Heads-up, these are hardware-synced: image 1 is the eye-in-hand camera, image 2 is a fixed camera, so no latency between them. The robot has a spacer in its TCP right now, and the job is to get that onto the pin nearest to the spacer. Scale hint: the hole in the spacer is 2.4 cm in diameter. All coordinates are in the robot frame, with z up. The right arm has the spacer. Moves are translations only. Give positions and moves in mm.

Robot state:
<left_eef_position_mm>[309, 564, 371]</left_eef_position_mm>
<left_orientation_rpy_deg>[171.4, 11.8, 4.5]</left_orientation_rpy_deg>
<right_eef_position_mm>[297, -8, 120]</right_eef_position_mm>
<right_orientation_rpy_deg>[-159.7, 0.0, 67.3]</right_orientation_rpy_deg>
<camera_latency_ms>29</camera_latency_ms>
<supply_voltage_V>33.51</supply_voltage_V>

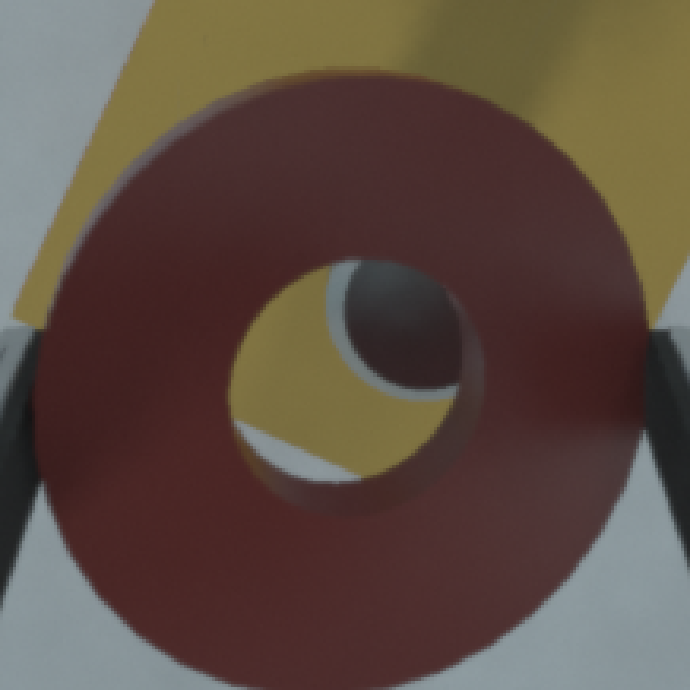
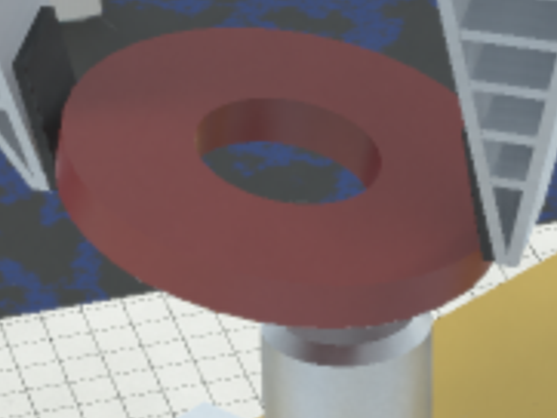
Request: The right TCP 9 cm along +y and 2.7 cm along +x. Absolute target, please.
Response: [324, 82, 120]

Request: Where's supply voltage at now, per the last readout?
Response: 33.51 V
